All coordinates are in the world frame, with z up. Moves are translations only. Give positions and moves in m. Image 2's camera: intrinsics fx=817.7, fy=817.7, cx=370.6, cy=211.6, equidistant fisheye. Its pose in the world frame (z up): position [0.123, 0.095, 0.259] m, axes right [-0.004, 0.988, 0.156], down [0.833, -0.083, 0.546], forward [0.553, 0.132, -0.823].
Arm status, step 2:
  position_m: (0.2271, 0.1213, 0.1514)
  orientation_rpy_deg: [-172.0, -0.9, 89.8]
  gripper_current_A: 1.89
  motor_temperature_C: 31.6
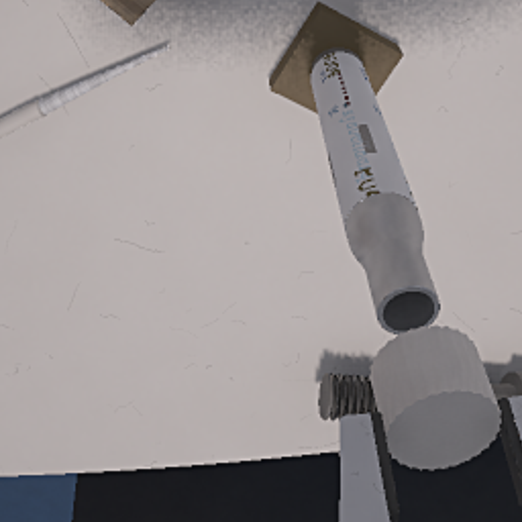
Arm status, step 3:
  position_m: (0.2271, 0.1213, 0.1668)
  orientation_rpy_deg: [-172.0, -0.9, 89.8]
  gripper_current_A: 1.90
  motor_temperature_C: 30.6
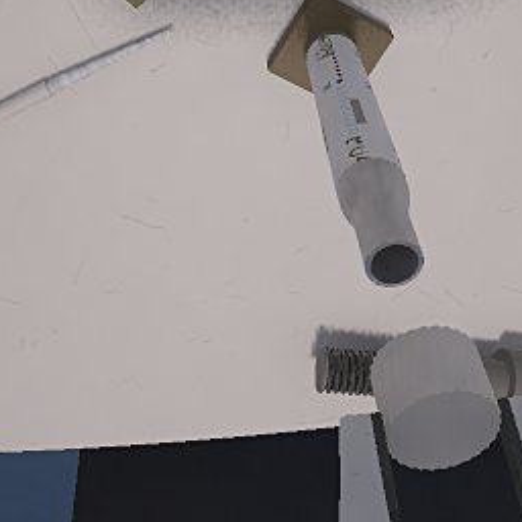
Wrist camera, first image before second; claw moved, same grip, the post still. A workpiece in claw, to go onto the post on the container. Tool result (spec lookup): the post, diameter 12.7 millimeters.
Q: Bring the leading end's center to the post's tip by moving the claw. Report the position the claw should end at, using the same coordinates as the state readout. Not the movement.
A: (0.2269, 0.1214, 0.1360)
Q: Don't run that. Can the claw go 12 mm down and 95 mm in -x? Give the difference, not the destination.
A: (-0.0950, 0.0000, -0.0120)
